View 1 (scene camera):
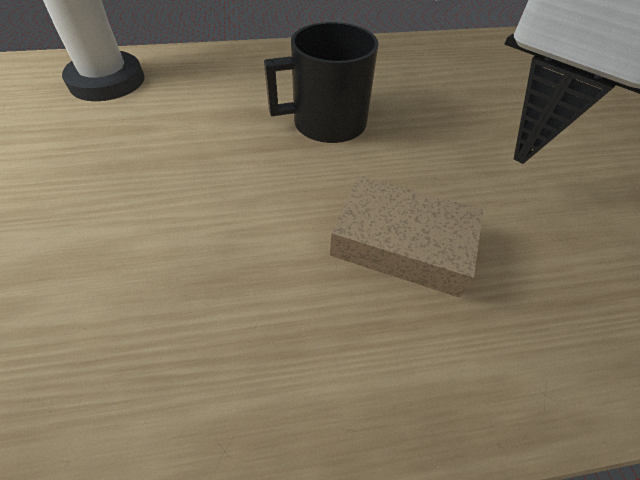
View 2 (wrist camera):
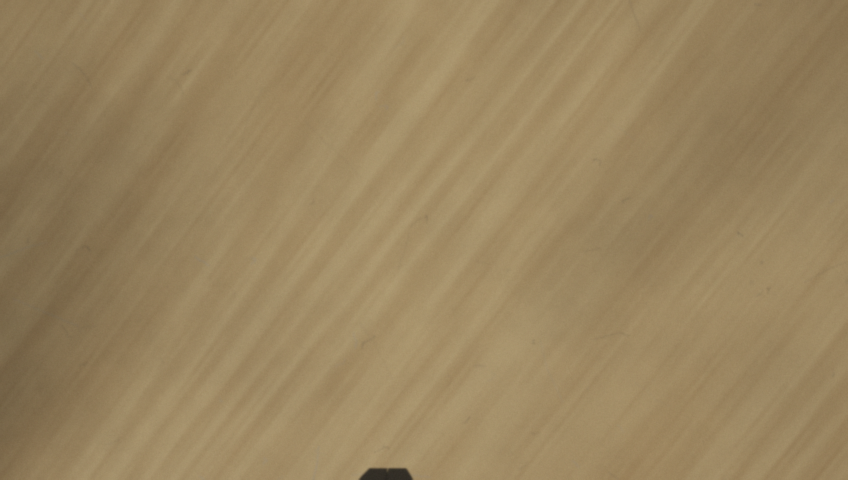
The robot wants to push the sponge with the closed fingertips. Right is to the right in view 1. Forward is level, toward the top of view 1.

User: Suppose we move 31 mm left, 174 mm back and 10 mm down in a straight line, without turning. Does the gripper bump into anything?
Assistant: No.
